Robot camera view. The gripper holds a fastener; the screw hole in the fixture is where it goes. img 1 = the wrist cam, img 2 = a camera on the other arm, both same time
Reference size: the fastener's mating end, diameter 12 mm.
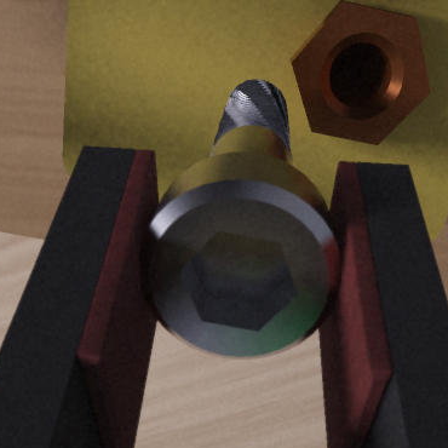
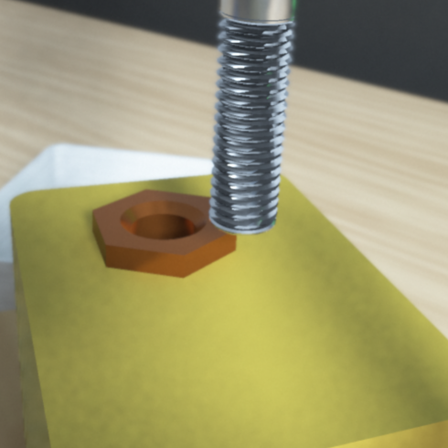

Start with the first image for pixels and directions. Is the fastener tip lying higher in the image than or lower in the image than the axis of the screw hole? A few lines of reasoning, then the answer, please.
Tip at [256, 109], screw hole at [361, 77]
Gap along the axis ≈ 8.6 mm
Pushed straight in, it lands at [256, 100]
Its miss has a component of 22.9 px toward the bottom of the picture
Scale that way ≈ 5.08 px/mm
Offset = 22.9 / 5.08 = 4.5 mm
Answer: lower

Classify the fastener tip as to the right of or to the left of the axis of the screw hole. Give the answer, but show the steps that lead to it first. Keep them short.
Tip at [256, 109], screw hole at [361, 77]
Gap along the axis ≈ 8.6 mm
Pushed straight in, it lands at [256, 100]
Its miss has a component of 104.3 px left
Scale that way ≈ 4.87 px/mm
Offset = 104.3 / 4.87 = 21.4 mm
Answer: left

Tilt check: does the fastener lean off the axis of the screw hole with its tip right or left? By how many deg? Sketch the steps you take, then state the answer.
Tip at [256, 109]
50 mm back along its center line: [247, 202]
If it were straight, that would be at [255, 203]
The difference has a component of 8.8 px left
At about 8.37 px/mm, that's 8.8 / 8.37 = 1.1 mm
Its back end leans asin(1.1 / 50) = 1° that way, so its tip points right
Answer: right, 1°

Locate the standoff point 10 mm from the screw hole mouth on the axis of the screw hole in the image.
[370, 87]

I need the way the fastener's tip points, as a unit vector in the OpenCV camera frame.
[0.03, -0.49, 0.87]

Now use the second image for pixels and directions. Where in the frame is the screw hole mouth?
[163, 219]

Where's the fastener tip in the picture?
[242, 220]

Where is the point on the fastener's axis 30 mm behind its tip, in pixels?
[254, 51]

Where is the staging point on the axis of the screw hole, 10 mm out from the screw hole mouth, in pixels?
[164, 172]

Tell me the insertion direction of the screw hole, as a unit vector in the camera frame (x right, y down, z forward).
[-0.06, 0.93, 0.37]

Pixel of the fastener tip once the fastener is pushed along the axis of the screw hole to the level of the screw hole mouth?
[239, 264]

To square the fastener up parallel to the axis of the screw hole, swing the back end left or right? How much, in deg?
left, 1°

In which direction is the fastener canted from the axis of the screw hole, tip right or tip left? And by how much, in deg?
left, 1°

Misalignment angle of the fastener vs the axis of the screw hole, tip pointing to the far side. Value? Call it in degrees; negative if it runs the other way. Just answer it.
1
